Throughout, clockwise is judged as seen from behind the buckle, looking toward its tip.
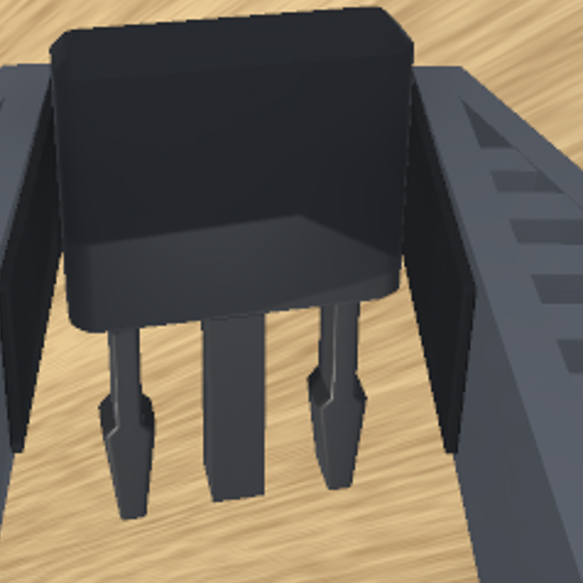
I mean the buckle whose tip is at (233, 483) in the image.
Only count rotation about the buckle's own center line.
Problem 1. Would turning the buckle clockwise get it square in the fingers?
yes
